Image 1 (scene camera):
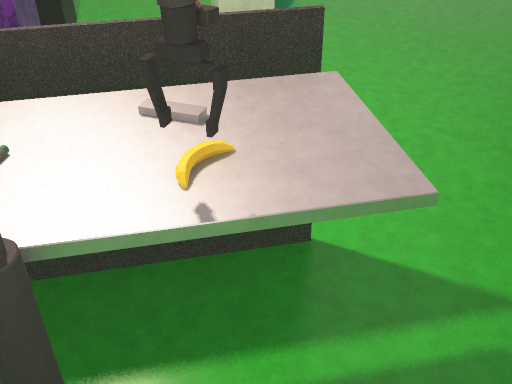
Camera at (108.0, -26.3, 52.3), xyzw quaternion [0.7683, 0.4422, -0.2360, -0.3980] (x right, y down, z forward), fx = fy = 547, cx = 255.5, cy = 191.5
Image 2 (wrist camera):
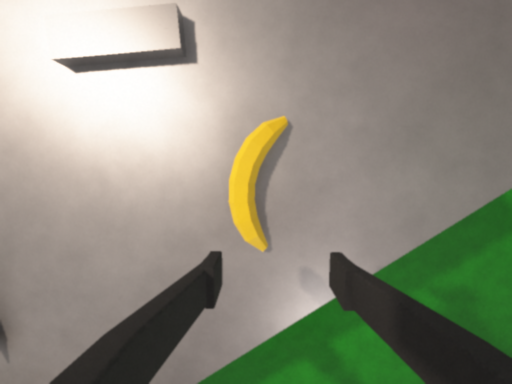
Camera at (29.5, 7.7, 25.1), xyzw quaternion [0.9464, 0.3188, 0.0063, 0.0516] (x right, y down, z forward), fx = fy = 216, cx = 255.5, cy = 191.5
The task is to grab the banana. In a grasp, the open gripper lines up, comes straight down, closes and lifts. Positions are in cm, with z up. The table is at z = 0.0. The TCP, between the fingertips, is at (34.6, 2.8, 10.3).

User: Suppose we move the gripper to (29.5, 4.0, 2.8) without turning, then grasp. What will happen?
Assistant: The fingers miss it, and close on air.

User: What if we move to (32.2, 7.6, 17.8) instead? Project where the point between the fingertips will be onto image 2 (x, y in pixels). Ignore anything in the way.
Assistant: (320, 219)

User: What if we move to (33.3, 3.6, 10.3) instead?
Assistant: (267, 248)

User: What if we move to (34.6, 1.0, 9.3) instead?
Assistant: (260, 280)

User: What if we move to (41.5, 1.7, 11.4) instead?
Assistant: (345, 346)
